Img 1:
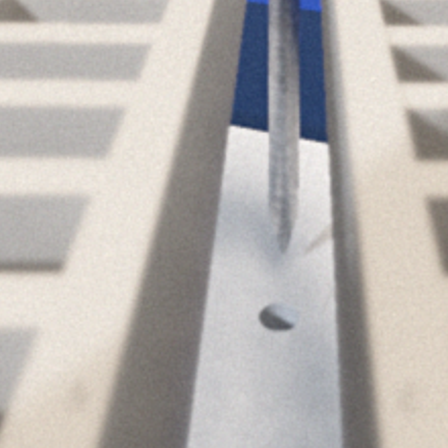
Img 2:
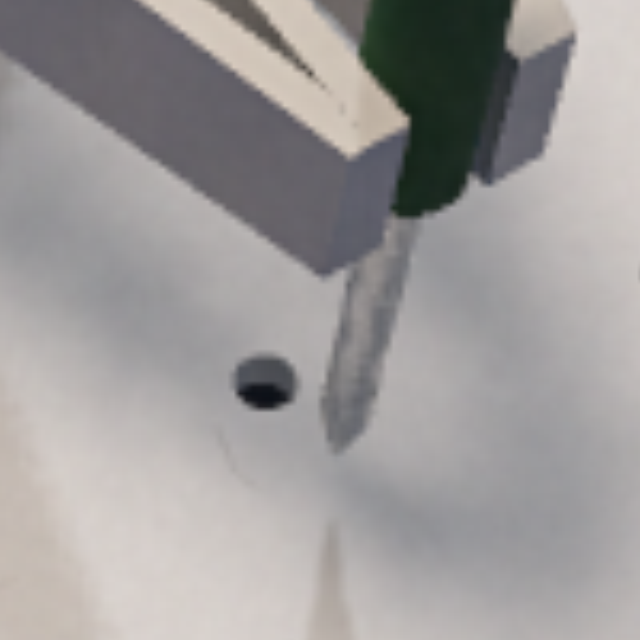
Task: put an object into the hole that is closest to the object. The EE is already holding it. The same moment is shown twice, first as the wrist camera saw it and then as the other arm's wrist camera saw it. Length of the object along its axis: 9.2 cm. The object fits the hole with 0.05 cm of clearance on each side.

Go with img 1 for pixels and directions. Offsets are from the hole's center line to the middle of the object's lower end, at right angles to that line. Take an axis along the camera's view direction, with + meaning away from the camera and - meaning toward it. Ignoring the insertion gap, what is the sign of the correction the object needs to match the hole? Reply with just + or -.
-

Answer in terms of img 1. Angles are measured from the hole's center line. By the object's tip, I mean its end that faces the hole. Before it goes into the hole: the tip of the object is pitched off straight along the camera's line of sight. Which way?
Toward the lens
